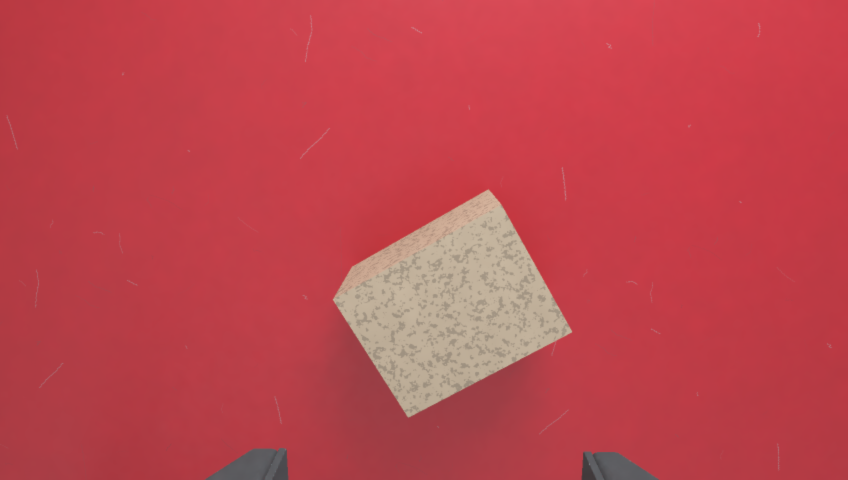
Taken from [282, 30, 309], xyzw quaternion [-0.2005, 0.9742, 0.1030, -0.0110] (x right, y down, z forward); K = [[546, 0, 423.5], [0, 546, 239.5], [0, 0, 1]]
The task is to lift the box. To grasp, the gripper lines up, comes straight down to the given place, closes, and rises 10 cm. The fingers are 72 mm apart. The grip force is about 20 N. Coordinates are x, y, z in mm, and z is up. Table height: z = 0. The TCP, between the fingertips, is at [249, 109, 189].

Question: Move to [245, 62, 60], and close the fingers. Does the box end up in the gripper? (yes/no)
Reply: no

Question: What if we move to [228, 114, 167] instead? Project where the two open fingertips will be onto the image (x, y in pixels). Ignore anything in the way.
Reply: [367, 470] and [615, 473]

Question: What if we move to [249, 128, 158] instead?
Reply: [294, 463] and [526, 465]
